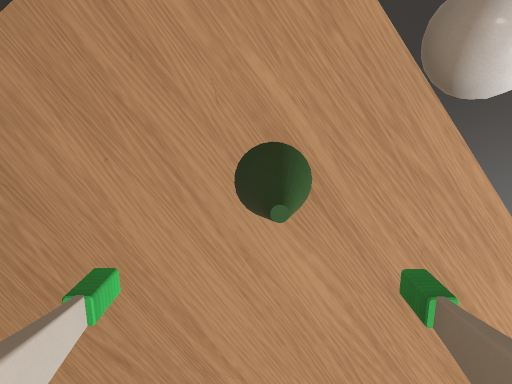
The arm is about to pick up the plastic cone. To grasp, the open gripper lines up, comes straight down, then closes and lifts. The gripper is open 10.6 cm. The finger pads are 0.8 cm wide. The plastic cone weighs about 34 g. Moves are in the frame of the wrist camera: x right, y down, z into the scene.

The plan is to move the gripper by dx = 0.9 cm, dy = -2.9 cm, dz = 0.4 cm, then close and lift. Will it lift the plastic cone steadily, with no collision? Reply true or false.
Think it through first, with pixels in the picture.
Open fingertips: [147, 203] and [418, 203]
Their height above the table: 5.8 cm
Way in: clear.
The fingers overlap it by 0.7 cm from their tips.
Width at the pads: 1.0 cm
Once gripped, the pads press on it about 15° from head-on.
Weight: about 34 g
Center of mass: [274, 188], 0.2 cm horizontally from the middle of where it's gripped
The pads can hold that.
Answer: true

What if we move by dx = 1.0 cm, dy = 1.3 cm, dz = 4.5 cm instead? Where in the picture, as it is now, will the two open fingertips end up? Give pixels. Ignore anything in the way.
[174, 282] and [382, 283]

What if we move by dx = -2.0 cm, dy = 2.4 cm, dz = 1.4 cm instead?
[85, 328] and [336, 330]

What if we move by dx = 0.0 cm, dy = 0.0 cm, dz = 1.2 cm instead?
[131, 273] and [387, 274]

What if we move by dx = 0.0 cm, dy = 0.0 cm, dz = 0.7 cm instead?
[127, 275] and [392, 276]
